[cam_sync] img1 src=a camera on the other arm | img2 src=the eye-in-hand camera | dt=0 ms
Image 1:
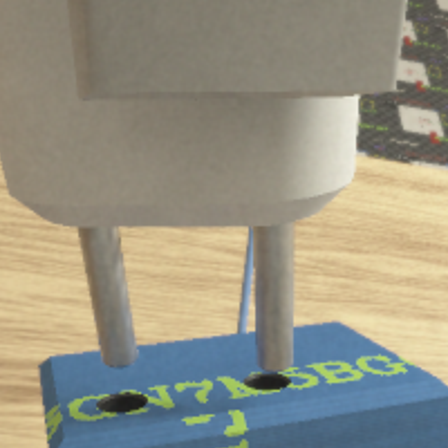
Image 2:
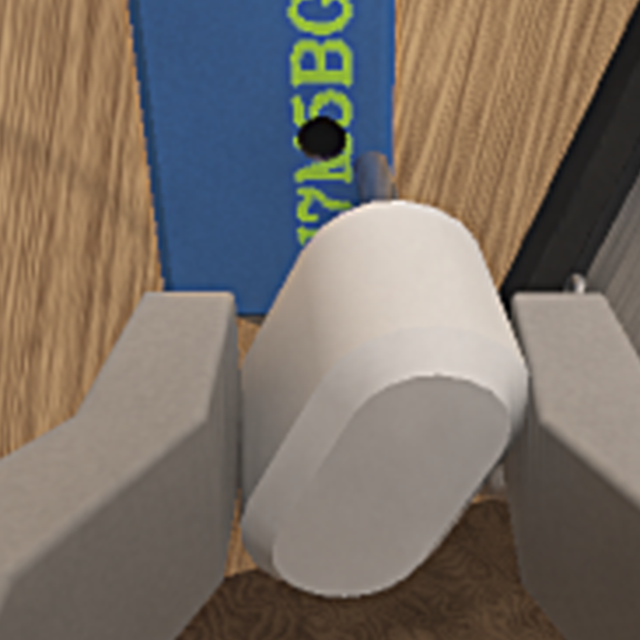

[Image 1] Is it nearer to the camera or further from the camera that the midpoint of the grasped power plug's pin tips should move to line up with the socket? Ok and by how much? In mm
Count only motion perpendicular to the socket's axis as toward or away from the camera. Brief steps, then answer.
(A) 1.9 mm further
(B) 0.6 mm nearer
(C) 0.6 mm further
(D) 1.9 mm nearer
Image 1: leading end at [196, 363], socket at [197, 391]
Image 2: leading end at [337, 225], socket at [323, 205]
Let g be the gap along the axis, d the offset away from image 1's camera, and s the offset to the right in image 1
s ≈ 0.1 mm
In image 1 it looks 3.4 mm out along the axis: 0.92 g + 0.39 d = 3.4
In image 2 it looks 1.9 mm across the axis (right is positive): -0.99 d + 0.14 s = 1.9
Solving: g = 4.5 mm, d = -1.9 mm
Final answer: A
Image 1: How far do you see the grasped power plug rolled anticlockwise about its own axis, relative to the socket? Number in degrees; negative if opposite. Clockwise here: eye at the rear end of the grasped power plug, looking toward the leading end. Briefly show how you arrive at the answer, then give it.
Across its leading end, its midline runs from [104, 361] to [292, 366]
Matched to the socket, that would run from [100, 382] to [285, 345]
So it's rolled about 26° clockwise
Final answer: -26
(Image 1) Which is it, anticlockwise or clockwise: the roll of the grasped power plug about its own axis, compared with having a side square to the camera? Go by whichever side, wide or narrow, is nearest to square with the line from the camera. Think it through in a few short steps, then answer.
Across its leading end, its midline runs from [104, 361] to [292, 366]
Square to the camera, that would run from [100, 372] to [291, 355]
So it's rolled about 13° clockwise
Final answer: Clockwise
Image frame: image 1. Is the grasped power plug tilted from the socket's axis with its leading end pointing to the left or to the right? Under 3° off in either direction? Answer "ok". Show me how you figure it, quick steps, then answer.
Leading end at [196, 363]
20 mm back along its center line: [180, 192]
If it were straight, that would be at [187, 187]
The difference has a component of 6.7 px to the left
At about 9.55 px/mm, that's 6.7 / 9.55 = 0.7 mm
Its rear end leans asin(0.7 / 20) = 2° that way, so its leading end points to the right
Final answer: ok
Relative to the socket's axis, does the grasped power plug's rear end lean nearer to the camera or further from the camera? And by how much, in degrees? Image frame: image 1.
Nearer, 9°
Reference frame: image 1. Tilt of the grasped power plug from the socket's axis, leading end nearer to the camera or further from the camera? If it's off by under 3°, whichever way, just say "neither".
Further
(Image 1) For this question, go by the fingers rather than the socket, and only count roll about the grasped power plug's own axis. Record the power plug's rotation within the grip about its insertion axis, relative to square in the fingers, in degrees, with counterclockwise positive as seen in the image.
-27°
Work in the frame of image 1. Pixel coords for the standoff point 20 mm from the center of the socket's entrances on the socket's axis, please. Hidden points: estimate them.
[188, 228]
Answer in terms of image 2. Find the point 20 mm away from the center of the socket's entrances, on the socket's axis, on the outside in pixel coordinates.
[315, 290]
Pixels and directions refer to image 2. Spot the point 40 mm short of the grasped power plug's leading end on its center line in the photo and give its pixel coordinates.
[381, 462]
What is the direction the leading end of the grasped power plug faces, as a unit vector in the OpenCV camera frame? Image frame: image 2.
[-0.12, -0.55, 0.83]
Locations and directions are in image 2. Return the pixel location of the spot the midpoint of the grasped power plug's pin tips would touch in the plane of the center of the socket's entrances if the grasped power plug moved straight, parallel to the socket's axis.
[338, 208]
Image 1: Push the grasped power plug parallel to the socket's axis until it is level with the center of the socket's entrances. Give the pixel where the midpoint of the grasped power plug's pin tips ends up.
[198, 397]
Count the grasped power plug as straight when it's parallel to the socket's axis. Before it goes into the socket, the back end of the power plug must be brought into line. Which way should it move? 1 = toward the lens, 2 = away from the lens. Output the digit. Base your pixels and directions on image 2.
1
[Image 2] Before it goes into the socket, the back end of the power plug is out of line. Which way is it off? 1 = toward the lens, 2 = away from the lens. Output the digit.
2
